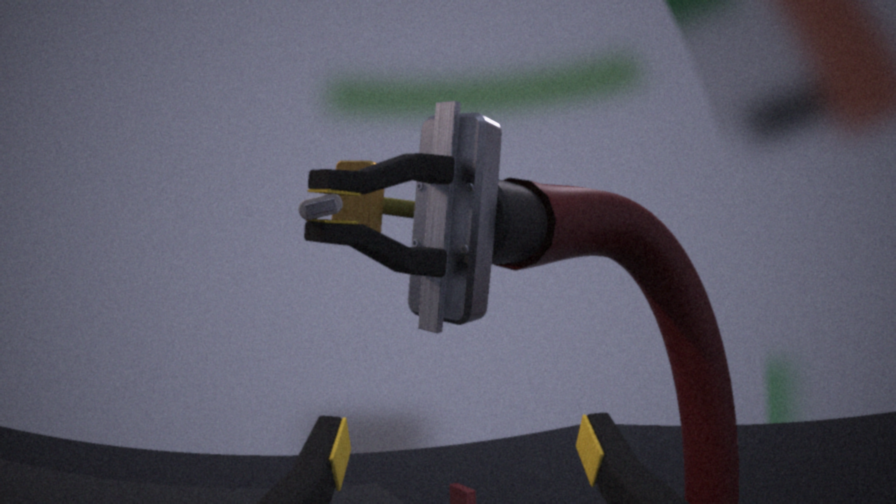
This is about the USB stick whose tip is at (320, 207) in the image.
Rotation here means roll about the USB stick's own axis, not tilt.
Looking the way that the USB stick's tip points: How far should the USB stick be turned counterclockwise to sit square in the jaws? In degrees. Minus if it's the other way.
+17
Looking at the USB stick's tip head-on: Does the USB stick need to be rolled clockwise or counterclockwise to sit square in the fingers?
Clockwise
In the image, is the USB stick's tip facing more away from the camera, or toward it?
Toward
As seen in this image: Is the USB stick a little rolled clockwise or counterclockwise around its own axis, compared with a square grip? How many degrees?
17° counterclockwise
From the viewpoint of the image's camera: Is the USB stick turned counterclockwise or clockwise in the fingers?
Counterclockwise
